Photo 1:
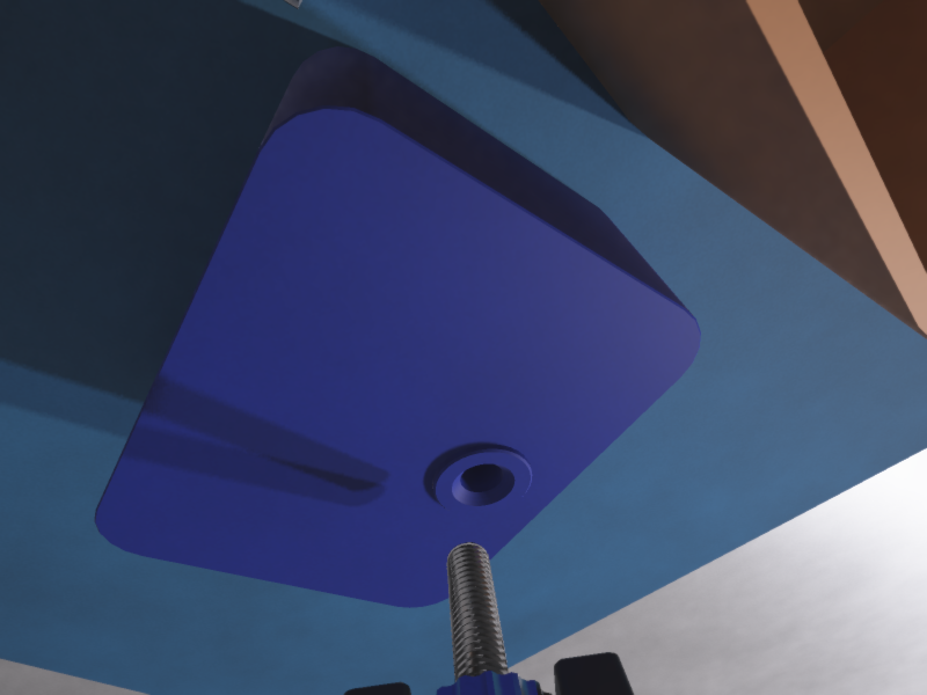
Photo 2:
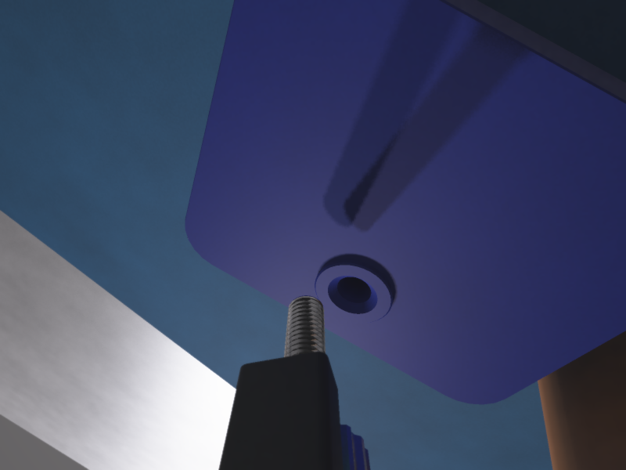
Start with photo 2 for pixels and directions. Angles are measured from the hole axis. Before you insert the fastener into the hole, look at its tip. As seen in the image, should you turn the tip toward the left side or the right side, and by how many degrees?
The right side, 16 degrees
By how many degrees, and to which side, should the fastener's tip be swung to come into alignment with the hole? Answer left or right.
16 degrees, right
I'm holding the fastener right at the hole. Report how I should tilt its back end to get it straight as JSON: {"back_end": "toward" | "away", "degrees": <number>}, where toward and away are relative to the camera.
{"back_end": "away", "degrees": 12}
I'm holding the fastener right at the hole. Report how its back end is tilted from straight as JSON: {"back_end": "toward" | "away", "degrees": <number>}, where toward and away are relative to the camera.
{"back_end": "toward", "degrees": 12}
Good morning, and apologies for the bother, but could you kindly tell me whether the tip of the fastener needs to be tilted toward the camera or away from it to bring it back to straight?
Toward
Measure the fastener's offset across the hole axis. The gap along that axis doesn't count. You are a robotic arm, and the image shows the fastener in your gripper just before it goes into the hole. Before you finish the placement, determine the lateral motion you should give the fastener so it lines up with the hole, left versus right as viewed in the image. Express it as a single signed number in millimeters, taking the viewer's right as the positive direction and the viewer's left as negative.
+8.7 mm
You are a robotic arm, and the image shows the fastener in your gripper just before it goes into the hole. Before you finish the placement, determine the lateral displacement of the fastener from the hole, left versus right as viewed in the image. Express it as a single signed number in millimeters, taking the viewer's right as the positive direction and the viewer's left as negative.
-8.7 mm
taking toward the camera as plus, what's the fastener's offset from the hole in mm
+1.2 mm
